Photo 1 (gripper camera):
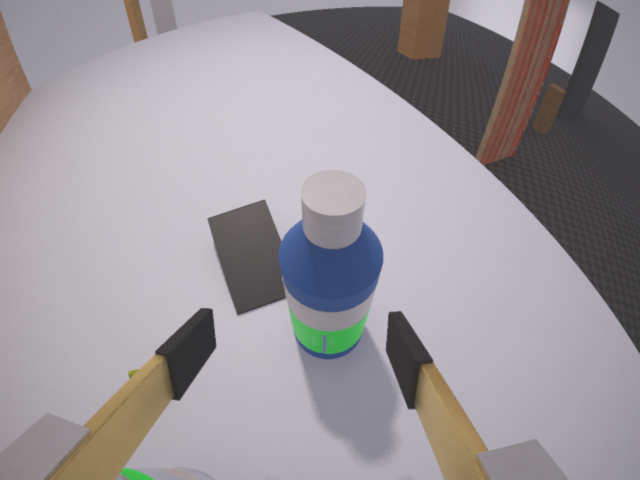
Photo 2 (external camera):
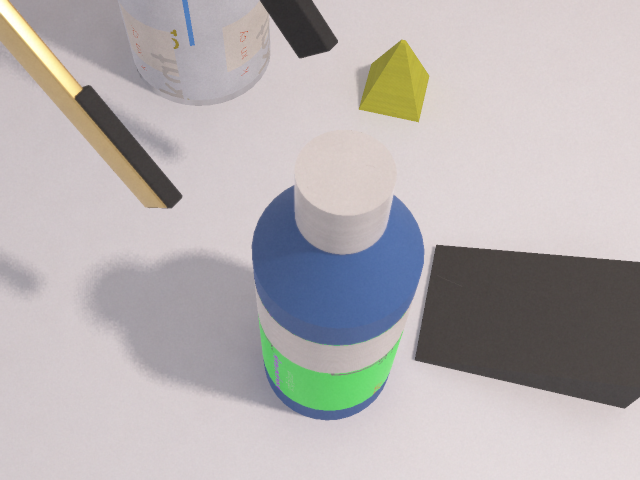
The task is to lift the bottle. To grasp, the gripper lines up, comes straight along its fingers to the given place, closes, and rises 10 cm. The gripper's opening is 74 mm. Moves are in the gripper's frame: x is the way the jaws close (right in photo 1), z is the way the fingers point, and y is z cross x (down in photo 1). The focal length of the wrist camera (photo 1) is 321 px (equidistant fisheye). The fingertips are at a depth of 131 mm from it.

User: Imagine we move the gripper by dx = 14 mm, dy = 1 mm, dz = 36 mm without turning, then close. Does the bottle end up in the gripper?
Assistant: No

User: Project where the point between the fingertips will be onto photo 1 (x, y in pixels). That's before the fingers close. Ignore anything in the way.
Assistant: (330, 307)

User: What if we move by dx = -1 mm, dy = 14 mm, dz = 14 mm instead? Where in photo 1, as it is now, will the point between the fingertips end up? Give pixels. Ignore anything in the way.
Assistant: (300, 346)

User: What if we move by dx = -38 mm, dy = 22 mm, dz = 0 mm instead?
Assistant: (218, 371)

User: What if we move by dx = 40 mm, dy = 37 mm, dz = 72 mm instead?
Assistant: (367, 339)

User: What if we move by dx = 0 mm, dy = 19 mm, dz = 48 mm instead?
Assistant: (305, 328)
